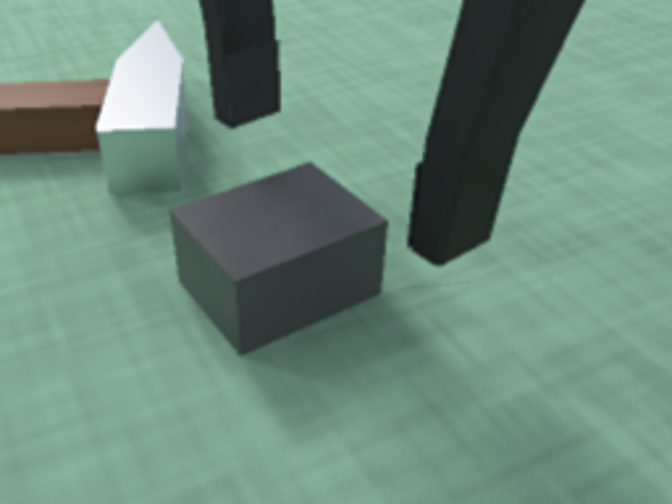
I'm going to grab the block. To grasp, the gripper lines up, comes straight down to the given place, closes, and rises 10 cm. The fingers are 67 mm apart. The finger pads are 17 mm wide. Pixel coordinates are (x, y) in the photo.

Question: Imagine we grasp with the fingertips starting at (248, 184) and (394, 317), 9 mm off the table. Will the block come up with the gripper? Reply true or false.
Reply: true
